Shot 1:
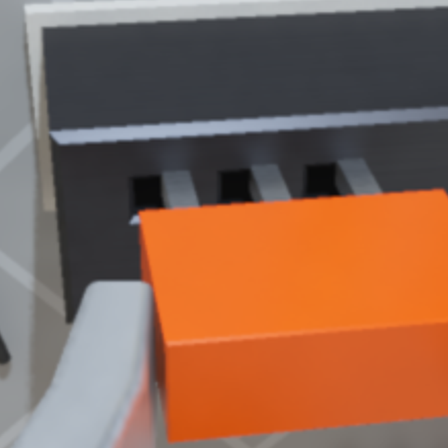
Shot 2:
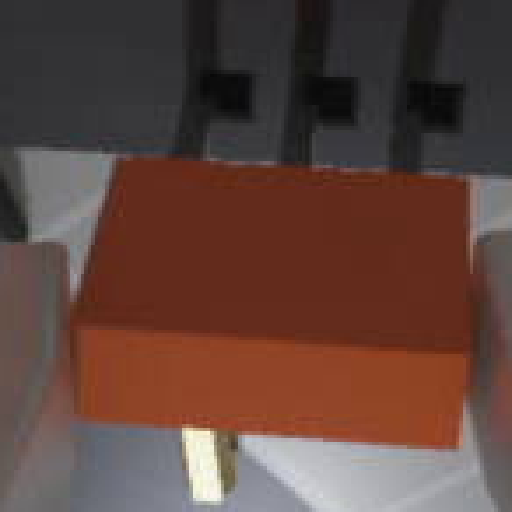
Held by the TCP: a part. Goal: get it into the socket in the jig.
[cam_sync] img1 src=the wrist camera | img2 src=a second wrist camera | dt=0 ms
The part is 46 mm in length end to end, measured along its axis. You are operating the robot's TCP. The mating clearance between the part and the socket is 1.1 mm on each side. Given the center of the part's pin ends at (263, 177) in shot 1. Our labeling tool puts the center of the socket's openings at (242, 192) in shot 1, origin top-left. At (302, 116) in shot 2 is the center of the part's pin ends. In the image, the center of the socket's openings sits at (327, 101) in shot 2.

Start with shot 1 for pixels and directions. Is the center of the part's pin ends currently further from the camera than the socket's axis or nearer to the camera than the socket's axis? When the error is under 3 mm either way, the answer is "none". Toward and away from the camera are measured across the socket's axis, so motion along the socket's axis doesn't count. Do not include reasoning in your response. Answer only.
none

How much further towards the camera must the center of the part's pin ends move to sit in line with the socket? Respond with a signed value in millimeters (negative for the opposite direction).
-1

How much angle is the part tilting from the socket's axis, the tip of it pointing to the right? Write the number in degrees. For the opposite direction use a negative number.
0.0
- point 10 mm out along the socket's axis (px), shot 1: (255, 228)
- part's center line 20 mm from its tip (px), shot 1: (293, 252)
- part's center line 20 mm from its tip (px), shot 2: (288, 221)
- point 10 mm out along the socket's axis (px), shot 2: (321, 151)
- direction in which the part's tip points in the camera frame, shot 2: [0.13, -0.64, 0.76]
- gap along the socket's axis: 0 mm
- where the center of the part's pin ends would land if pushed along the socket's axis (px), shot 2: (302, 115)
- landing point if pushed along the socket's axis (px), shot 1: (262, 176)

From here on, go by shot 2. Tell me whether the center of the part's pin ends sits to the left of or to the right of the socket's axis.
left
